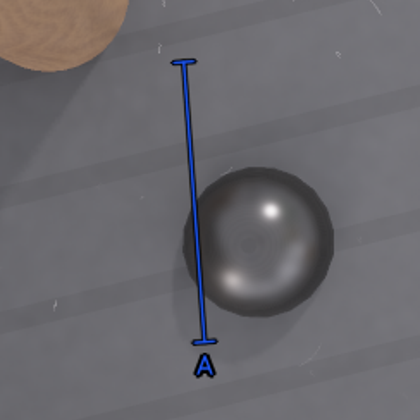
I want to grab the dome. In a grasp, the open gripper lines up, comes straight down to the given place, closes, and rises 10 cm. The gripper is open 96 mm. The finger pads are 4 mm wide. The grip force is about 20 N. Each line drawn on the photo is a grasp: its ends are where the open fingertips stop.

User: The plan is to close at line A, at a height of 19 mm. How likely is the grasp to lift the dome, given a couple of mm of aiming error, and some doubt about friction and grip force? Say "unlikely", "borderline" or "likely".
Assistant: unlikely
